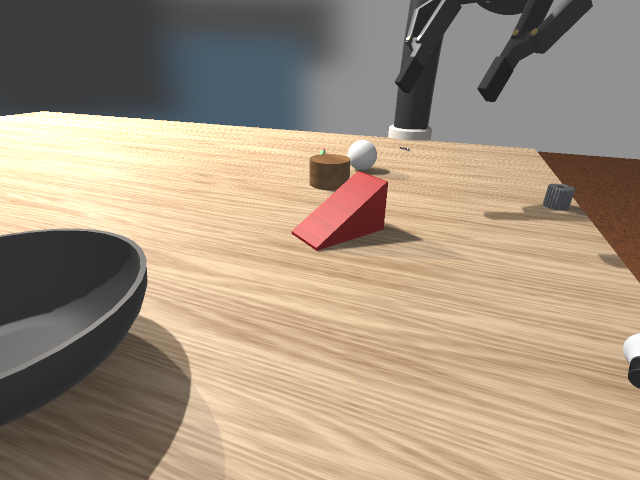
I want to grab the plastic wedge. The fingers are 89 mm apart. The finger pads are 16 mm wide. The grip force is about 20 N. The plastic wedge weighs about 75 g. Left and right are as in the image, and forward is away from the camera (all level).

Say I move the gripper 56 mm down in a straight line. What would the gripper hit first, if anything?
Nothing
